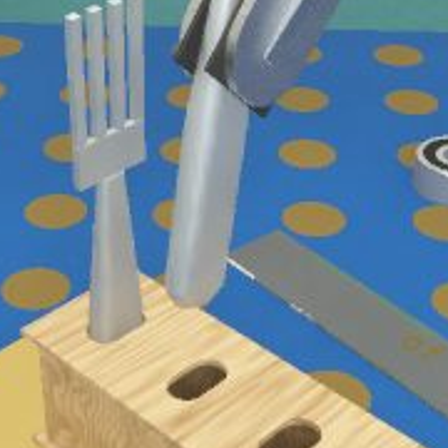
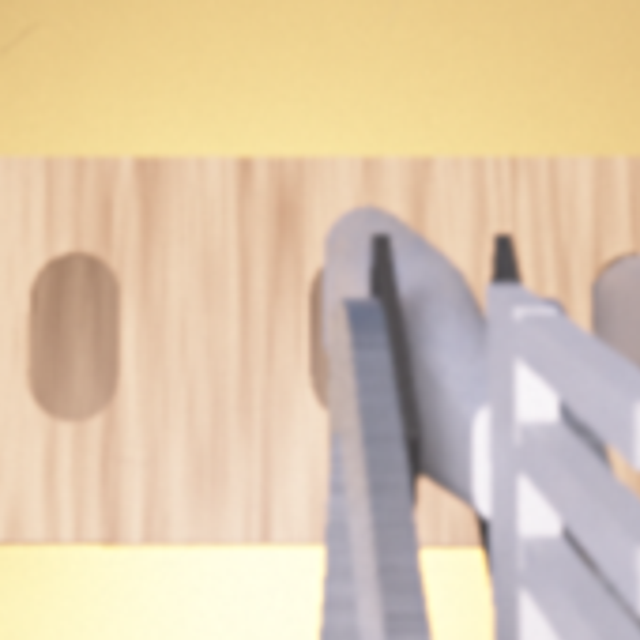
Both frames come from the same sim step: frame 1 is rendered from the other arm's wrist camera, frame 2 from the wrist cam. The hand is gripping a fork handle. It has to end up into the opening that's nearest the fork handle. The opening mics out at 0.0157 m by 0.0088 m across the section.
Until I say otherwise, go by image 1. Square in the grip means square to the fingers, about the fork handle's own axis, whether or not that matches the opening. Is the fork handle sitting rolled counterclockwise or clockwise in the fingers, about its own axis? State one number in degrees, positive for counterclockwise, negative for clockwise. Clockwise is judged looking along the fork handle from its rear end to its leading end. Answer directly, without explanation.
0.0
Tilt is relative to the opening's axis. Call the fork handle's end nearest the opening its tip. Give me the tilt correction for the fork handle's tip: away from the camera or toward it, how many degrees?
Away from the camera, 12.1°
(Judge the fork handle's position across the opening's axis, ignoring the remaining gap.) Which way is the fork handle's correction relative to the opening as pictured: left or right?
Right
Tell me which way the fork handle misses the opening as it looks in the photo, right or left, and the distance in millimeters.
Left, 1.5 millimeters
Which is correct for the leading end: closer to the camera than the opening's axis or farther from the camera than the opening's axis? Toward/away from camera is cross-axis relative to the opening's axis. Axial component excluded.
closer
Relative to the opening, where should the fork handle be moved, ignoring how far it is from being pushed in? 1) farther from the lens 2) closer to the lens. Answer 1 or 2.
1
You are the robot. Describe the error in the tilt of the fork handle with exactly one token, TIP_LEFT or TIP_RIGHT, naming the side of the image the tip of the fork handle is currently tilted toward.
TIP_LEFT
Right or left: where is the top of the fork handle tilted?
right
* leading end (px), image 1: (191, 301)
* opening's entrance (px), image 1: (197, 379)
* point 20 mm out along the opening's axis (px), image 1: (198, 308)
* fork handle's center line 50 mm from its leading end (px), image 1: (224, 65)
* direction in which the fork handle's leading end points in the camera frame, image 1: [-0.11, 0.91, 0.41]
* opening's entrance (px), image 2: (355, 337)
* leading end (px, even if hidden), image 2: (363, 288)
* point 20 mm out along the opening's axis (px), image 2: (361, 315)
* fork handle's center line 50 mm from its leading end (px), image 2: (441, 382)
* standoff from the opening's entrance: 0.0228 m
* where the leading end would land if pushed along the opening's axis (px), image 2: (356, 315)
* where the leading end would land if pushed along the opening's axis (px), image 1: (190, 383)
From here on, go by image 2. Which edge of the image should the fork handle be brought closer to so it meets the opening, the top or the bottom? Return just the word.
bottom
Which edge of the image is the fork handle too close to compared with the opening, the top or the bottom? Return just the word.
top
